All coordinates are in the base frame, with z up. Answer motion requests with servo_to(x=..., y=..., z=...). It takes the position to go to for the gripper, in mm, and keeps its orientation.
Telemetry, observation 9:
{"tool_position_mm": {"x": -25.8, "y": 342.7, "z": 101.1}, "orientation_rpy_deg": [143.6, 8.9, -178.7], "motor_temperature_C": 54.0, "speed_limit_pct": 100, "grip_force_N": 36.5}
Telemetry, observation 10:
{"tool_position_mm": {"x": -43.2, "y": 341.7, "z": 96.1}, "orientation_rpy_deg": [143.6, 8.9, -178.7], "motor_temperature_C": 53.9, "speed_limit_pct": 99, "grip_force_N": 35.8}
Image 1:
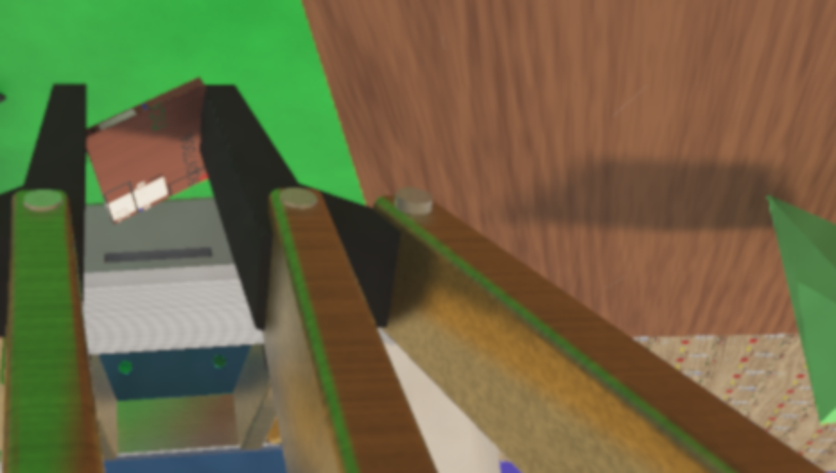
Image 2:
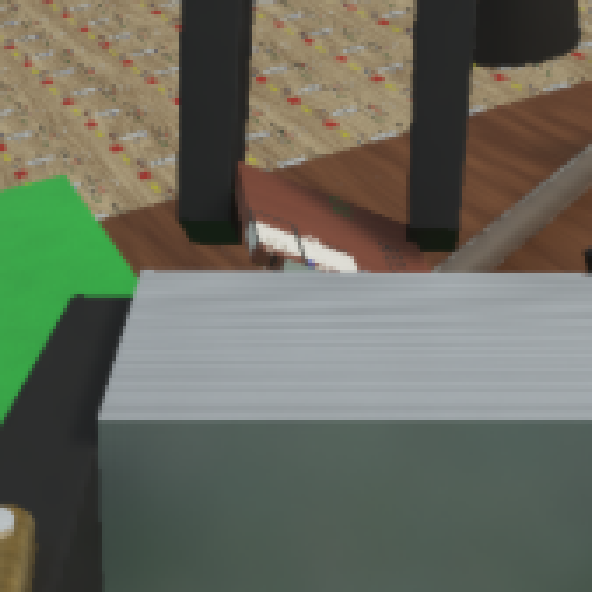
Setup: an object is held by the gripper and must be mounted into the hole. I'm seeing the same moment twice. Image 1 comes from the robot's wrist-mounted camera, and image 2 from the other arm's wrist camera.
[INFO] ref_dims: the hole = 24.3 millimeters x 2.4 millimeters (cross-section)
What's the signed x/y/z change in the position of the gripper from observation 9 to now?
{"x": -17.4, "y": -1.0, "z": -5.0}

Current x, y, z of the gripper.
{"x": -43.2, "y": 341.7, "z": 96.1}
